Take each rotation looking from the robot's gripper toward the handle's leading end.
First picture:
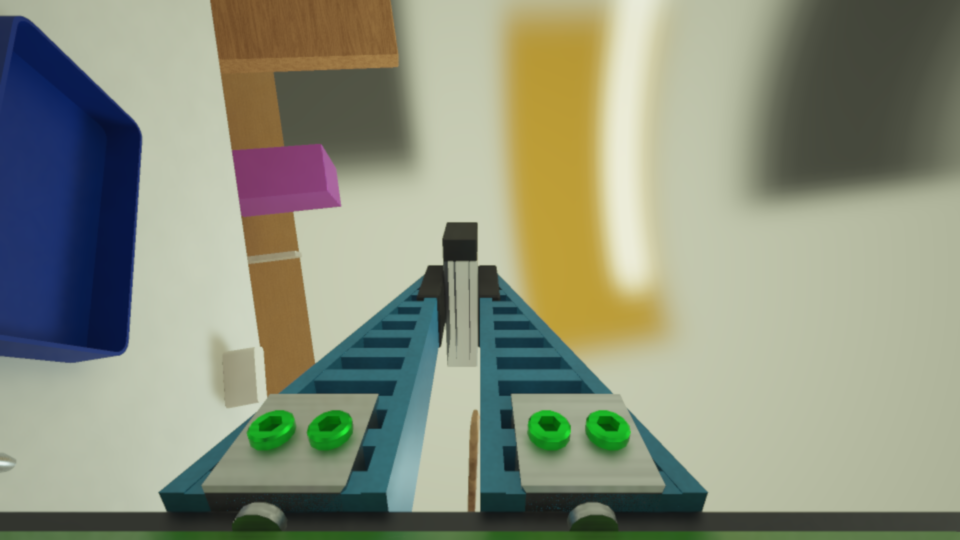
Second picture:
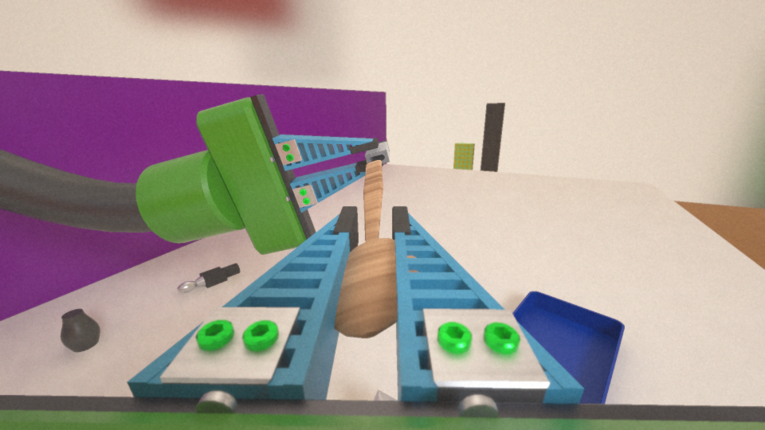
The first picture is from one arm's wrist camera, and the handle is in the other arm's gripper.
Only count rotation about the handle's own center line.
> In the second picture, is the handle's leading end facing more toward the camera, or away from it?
away

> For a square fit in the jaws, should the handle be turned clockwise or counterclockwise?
clockwise

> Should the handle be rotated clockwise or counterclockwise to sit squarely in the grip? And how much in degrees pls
clockwise, 18°
